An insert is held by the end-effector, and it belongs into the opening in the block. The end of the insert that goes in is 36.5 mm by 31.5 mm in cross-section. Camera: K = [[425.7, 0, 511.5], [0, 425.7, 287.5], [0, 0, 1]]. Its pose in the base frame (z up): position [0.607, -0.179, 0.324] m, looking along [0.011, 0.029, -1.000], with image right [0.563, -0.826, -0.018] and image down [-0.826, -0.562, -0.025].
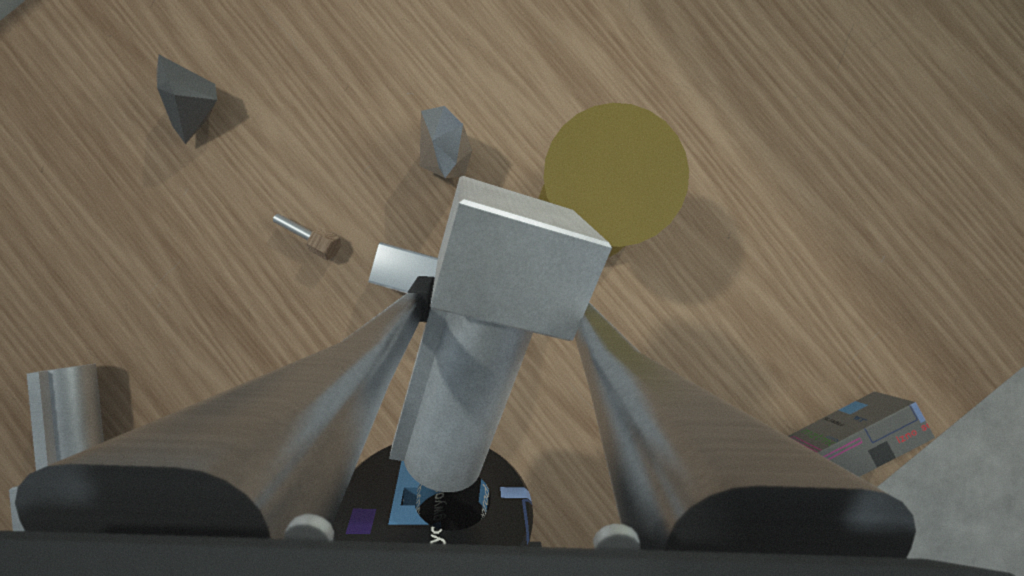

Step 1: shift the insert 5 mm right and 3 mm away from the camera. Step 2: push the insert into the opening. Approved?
Not yet. Tilt the insert's tail end 11 degrees left, pivoting on its tip. Then make that move, and slide it straight in.

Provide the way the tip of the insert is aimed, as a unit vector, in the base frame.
[-0.90, -0.24, -0.36]

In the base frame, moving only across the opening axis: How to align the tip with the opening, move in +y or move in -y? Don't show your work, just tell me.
-y

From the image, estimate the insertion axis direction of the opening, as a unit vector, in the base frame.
[-0.83, -0.41, -0.37]

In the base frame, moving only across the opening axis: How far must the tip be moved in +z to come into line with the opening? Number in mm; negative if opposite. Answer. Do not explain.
-4

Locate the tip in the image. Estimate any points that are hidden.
x=443, y=459

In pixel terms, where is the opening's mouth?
x=452, y=497

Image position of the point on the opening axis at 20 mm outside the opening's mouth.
x=456, y=460

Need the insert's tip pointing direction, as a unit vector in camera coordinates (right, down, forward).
[-0.31, 0.89, 0.34]

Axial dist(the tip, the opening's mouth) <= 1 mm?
No

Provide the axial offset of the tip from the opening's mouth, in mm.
23 mm

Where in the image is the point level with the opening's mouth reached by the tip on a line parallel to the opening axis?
x=439, y=503

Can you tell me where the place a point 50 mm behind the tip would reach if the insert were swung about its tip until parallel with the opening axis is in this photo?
x=451, y=349

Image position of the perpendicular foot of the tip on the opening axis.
x=457, y=453
